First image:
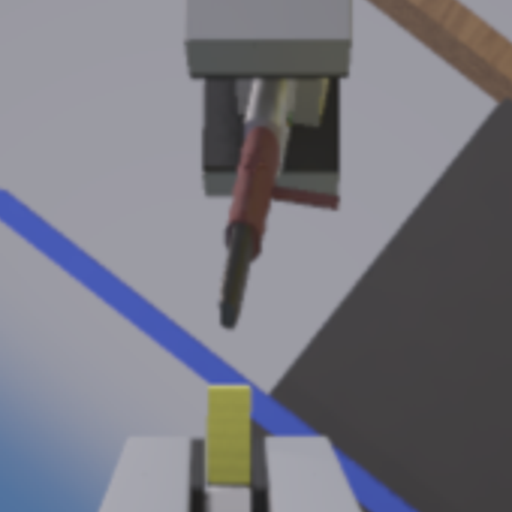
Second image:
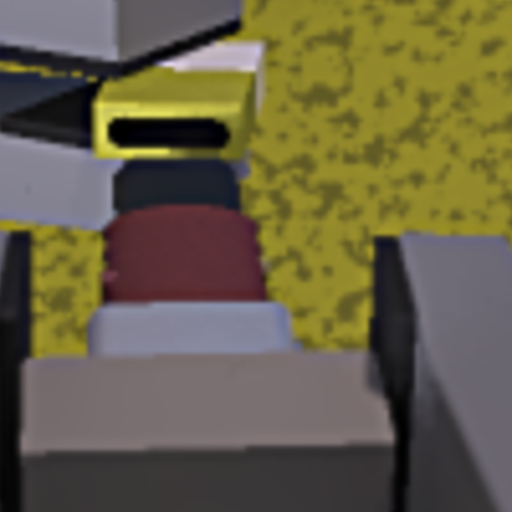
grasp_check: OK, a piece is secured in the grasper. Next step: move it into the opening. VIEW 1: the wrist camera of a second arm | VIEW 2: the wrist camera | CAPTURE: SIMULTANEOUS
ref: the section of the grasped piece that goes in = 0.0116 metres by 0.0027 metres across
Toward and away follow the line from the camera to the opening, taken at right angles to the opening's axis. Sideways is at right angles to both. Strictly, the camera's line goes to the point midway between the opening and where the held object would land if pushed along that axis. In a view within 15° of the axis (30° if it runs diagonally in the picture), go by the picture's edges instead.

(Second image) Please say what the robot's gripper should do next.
Swing the piece's tail end 13° left and 6° towards the camera, pivoting on its leading end. Shift the piece 1.8 mm left and 1.4 mm away from the camera. Then push it straight in.
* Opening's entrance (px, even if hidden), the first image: (230, 394)
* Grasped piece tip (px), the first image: (227, 316)
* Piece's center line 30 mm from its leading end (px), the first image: (265, 135)
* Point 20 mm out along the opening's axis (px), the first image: (232, 255)
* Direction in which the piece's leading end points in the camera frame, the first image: [-0.20, 0.92, -0.33]
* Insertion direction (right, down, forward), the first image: [-0.02, 0.98, -0.17]
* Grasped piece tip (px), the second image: (174, 166)
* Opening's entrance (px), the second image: (168, 133)
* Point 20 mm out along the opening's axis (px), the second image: (138, 202)
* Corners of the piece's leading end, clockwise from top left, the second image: (124, 157), (224, 155), (223, 176), (124, 177)
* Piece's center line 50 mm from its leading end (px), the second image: (205, 497)
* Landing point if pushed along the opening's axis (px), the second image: (189, 128)
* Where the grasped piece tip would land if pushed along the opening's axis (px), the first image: (225, 397)
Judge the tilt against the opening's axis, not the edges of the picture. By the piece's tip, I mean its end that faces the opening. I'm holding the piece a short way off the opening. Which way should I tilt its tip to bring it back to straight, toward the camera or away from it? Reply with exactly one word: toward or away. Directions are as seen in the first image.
away
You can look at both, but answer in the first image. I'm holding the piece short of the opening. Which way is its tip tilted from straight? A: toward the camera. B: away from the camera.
A
